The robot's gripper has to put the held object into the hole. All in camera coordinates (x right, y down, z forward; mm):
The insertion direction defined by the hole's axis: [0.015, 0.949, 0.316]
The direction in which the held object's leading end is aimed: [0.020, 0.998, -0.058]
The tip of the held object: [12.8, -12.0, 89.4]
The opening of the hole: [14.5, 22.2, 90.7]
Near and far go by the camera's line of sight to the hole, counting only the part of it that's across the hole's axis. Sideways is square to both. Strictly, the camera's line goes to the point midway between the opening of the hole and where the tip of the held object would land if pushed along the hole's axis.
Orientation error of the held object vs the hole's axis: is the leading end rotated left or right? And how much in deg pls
right, 3.7 degrees
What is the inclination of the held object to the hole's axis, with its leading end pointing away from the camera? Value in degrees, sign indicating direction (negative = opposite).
-21.5
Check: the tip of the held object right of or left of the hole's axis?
left
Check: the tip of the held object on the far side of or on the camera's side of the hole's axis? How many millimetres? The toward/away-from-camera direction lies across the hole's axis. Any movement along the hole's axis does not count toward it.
far side, 9.3 mm
